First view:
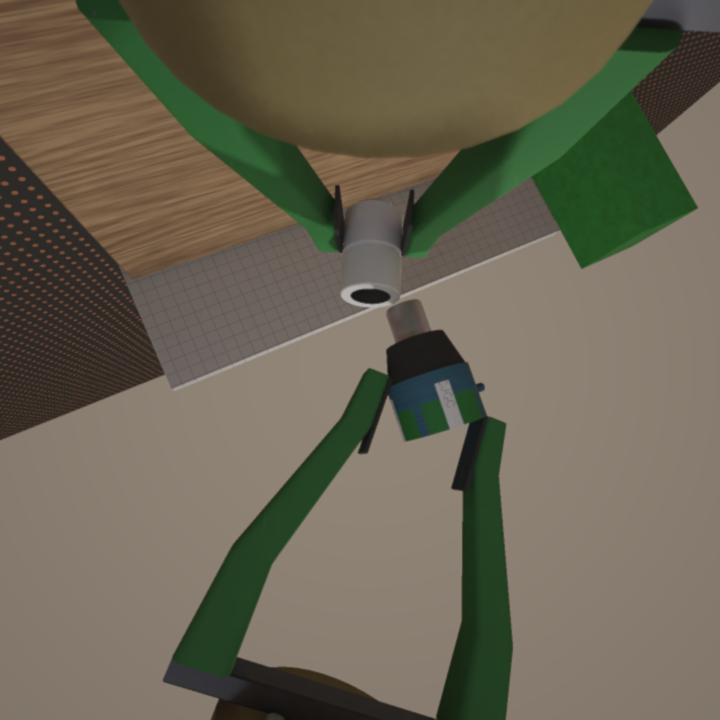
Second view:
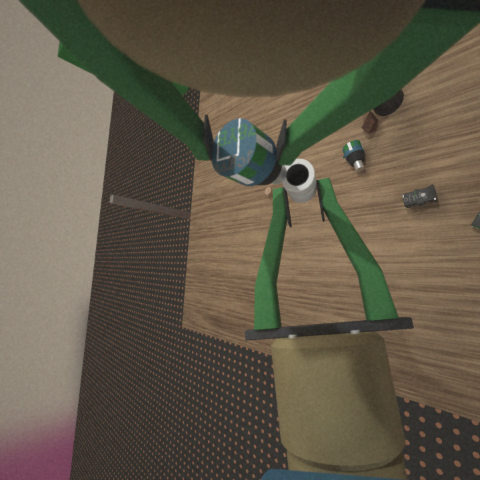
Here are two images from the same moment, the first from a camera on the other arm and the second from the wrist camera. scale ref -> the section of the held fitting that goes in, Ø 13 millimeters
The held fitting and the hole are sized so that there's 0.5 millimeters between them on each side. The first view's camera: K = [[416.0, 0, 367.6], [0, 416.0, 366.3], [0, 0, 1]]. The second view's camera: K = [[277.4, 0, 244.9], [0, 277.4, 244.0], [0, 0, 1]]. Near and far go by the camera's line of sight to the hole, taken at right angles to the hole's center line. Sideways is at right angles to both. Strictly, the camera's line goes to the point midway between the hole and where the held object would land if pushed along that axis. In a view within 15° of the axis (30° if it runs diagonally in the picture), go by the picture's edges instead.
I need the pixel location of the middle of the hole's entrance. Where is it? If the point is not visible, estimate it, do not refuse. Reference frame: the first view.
[370, 296]

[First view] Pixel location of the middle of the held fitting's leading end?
[402, 306]

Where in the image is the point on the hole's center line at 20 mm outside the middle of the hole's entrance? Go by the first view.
[368, 353]

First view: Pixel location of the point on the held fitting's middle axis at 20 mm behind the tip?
[421, 360]

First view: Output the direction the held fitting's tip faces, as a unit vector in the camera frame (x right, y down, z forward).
[-0.30, -0.94, 0.14]

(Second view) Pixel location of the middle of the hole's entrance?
[297, 174]

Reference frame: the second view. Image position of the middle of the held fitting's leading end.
[277, 174]

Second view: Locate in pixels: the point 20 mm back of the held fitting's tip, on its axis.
[259, 163]

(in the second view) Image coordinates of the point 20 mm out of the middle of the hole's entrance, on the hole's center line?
[293, 162]

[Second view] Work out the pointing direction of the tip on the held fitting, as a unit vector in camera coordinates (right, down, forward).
[0.60, 0.10, 0.79]

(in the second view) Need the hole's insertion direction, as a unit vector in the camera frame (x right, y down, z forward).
[0.29, 0.09, 0.95]

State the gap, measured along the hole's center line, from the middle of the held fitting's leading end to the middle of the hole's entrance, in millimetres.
2.3

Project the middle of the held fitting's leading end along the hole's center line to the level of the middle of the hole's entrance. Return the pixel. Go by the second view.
[278, 175]

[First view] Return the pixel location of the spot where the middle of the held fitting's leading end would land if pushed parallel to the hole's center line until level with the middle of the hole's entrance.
[403, 300]

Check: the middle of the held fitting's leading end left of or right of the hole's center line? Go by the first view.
right

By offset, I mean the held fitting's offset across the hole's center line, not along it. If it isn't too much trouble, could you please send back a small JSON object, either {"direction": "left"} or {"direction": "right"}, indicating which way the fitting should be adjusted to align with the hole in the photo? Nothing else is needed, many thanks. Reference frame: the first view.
{"direction": "left"}

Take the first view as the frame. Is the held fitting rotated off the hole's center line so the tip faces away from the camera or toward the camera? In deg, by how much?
5° toward

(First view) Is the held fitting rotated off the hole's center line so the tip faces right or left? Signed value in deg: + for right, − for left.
-20

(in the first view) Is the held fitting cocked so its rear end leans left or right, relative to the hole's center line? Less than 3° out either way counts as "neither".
right

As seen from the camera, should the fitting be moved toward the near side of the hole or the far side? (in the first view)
near

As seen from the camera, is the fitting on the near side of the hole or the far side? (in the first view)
far

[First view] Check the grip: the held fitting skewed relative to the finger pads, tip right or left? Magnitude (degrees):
38° left

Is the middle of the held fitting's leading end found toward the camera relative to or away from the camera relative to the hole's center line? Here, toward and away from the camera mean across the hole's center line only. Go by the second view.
away

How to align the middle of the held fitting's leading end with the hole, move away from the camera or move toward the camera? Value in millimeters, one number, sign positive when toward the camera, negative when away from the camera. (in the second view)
+4.9
